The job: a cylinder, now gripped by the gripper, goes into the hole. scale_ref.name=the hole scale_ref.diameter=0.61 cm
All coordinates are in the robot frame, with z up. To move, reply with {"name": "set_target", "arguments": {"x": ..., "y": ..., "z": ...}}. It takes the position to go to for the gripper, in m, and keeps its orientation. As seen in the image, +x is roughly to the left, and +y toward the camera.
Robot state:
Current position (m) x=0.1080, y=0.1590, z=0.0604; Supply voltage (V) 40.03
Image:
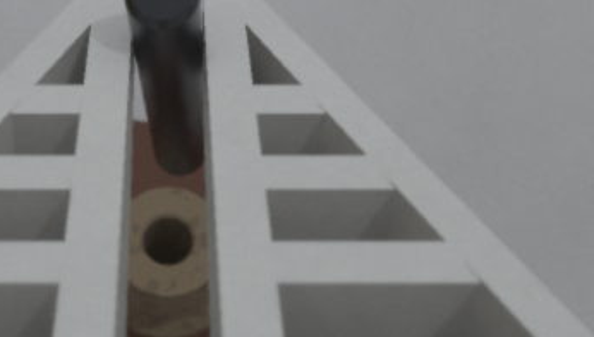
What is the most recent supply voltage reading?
40.03 V
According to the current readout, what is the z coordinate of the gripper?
0.0604 m
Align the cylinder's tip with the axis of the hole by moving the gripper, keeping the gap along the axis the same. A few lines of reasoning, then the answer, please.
Now at x=0.1080, y=0.1590, z=0.0604
Move by x=0.0015, y=0.0036, z=0.0000
x: 0.1080 + 0.0015 = 0.1095
y: 0.1590 + 0.0036 = 0.1626
z: 0.0604 + 0.0000 = 0.0604
Answer: {"name": "set_target", "arguments": {"x": 0.1095, "y": 0.1626, "z": 0.0604}}
